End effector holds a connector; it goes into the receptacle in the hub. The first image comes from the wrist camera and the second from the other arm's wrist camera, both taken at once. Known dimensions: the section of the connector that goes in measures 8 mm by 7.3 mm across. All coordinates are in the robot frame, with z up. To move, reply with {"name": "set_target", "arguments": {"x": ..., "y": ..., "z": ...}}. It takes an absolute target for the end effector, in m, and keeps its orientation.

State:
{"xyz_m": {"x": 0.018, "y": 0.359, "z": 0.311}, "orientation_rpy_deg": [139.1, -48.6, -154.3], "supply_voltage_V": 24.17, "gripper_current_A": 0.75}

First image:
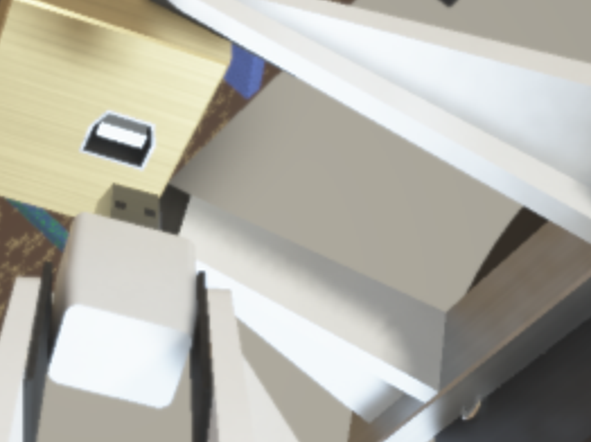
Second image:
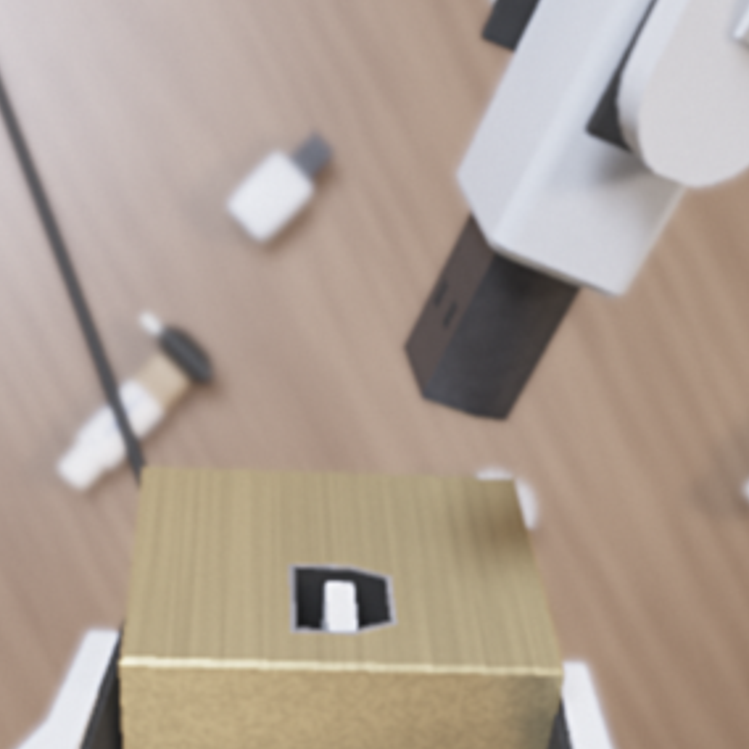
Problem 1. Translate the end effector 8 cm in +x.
{"name": "set_target", "arguments": {"x": 0.098, "y": 0.359, "z": 0.311}}
